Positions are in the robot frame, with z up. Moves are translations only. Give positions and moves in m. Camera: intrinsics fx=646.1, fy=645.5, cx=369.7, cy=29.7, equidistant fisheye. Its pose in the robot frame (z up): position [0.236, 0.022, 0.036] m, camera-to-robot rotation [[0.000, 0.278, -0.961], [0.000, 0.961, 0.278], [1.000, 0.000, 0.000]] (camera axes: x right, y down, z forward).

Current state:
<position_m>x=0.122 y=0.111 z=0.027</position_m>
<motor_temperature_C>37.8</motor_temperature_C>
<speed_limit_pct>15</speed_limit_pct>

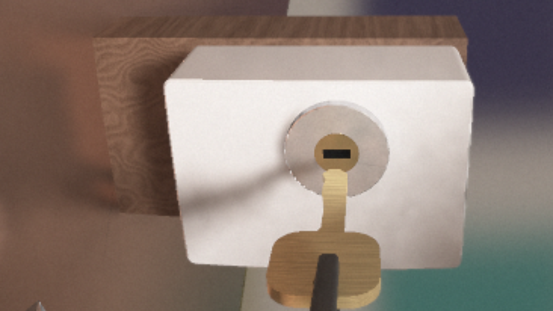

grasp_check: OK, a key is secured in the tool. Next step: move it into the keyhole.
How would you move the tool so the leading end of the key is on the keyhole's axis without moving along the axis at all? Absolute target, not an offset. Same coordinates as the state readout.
x=0.122 y=0.111 z=0.027

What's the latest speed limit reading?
15%

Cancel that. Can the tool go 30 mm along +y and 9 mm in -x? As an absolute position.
x=0.113 y=0.141 z=0.027
